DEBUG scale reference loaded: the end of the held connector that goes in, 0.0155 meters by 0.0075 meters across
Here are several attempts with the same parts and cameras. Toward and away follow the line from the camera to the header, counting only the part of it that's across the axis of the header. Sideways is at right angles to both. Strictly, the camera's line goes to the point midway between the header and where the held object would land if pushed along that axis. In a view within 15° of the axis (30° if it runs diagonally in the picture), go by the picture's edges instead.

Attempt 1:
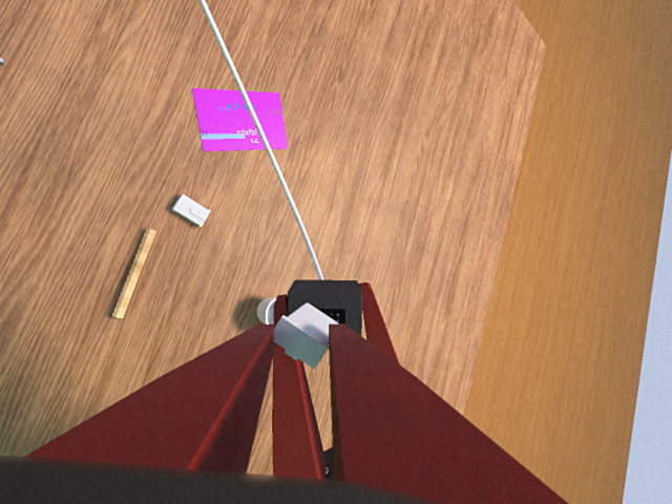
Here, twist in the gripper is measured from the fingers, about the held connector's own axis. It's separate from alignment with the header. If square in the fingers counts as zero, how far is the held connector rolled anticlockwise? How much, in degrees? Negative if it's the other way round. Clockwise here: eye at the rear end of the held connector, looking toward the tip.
-31

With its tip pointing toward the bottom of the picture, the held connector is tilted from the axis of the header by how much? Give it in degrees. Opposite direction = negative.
1

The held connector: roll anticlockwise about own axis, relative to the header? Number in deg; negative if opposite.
-31

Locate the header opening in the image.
(324, 318)

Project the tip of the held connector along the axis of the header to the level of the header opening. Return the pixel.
(319, 318)

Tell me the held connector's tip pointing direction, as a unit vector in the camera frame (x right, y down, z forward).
[0.22, -0.07, 0.97]

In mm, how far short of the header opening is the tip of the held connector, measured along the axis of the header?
Hard to tell when looking along the axis: probably 0 to 6 mm. A side view would settle it.

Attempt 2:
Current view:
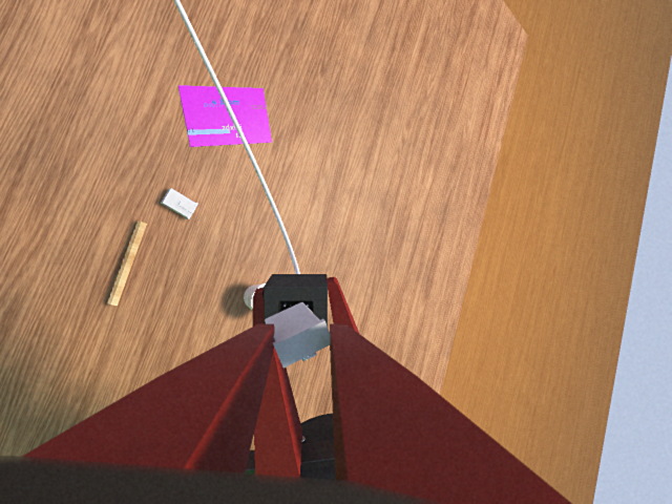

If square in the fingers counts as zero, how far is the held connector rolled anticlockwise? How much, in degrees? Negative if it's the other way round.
21

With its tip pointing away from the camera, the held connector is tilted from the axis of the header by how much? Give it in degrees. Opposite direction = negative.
5

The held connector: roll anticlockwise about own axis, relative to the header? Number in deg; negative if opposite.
21

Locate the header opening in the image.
(295, 309)

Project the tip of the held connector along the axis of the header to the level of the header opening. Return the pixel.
(292, 299)

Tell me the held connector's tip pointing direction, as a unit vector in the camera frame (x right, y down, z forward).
[-0.29, -0.12, 0.95]

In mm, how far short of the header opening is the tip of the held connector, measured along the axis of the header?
28.7 mm

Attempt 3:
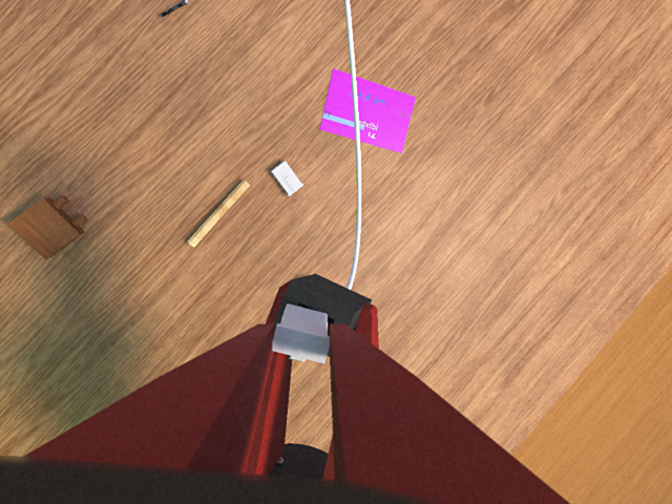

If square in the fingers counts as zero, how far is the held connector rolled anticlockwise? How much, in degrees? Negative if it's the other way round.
-15

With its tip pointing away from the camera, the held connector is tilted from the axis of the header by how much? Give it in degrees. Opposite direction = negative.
13

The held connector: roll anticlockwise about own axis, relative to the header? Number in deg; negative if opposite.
7

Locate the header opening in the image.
(312, 319)

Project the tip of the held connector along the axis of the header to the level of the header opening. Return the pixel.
(307, 316)

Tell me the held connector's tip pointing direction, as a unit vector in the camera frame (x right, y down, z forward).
[-0.01, -0.14, 0.99]

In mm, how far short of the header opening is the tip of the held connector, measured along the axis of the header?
3.0 mm

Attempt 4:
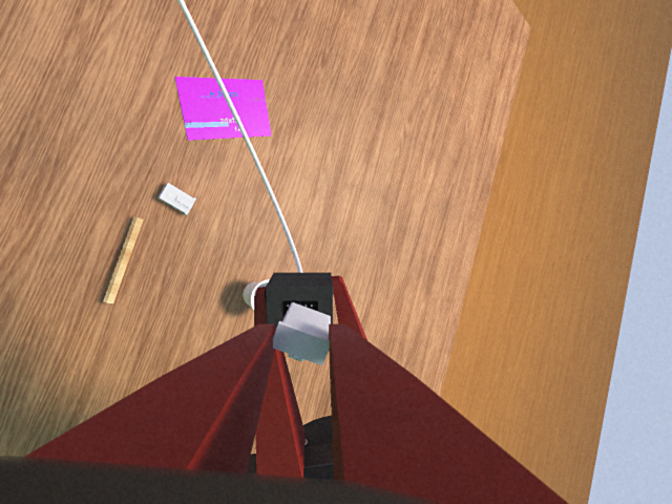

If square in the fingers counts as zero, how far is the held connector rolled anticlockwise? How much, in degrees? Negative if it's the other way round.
-20

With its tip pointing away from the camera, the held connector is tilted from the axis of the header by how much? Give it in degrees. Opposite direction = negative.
0

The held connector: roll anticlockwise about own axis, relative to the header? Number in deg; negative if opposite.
-20

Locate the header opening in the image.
(299, 309)

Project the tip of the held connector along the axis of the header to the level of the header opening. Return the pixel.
(309, 303)

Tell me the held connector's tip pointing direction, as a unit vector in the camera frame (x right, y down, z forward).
[0.04, -0.14, 0.99]

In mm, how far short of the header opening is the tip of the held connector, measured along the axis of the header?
20.0 mm

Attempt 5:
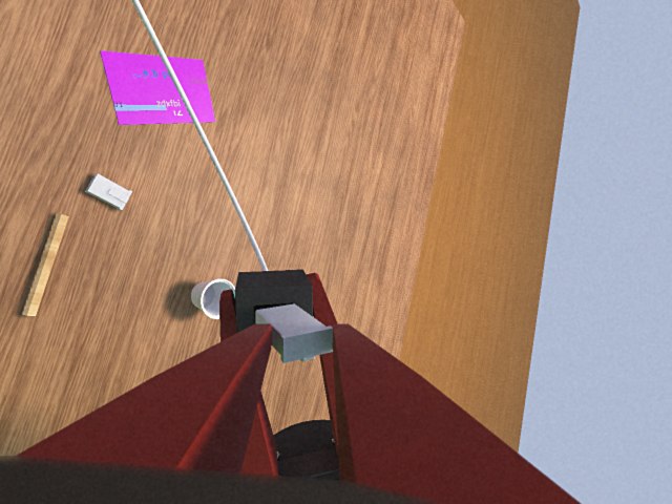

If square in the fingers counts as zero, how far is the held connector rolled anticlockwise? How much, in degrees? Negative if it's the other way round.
-1

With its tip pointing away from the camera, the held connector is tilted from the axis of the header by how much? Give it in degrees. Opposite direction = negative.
-5

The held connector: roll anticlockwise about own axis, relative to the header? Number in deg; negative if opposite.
-1

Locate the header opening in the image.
(275, 314)

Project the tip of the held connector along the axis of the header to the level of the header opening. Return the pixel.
(275, 314)

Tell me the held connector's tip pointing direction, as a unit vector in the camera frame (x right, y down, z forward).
[-0.49, -0.19, 0.85]

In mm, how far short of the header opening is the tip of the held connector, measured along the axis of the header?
2.7 mm

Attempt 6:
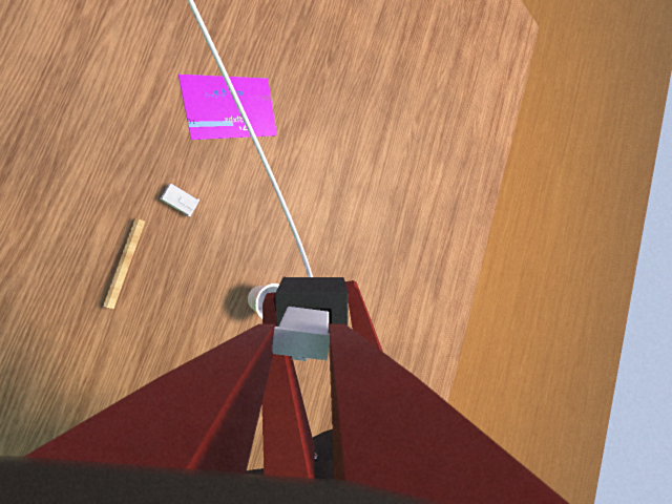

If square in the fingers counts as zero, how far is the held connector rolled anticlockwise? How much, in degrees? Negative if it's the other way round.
-7

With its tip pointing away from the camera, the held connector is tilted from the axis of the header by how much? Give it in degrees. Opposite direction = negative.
0

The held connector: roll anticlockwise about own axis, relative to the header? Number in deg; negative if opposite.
-7

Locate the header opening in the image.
(312, 317)

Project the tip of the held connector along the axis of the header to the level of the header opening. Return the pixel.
(307, 312)

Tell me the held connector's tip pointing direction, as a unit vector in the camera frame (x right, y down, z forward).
[0.02, -0.13, 0.99]

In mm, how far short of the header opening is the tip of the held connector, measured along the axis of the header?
8.2 mm

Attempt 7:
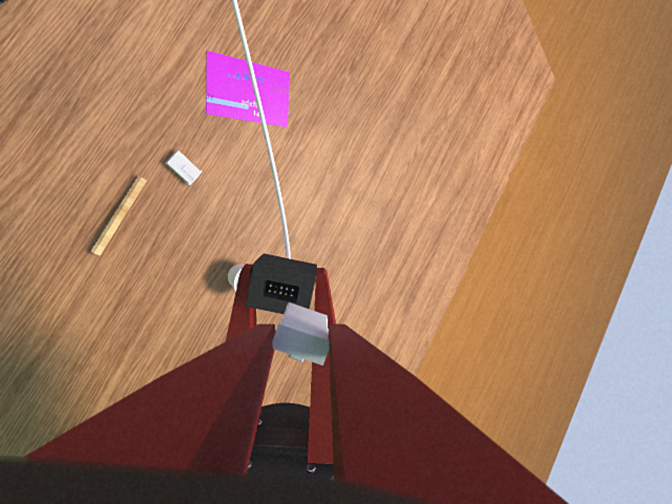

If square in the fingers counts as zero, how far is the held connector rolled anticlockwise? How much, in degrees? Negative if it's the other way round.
-20

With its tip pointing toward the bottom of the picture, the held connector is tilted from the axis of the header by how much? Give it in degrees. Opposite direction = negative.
0

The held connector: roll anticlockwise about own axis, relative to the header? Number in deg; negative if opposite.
-8

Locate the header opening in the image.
(280, 291)

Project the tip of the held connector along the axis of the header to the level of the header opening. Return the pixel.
(307, 298)

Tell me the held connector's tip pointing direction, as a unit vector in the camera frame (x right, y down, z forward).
[-0.01, -0.14, 0.99]

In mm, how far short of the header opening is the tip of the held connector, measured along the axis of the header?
Hard to tell when looking along the axis: probably 13 to 32 mm. A side view would settle it.
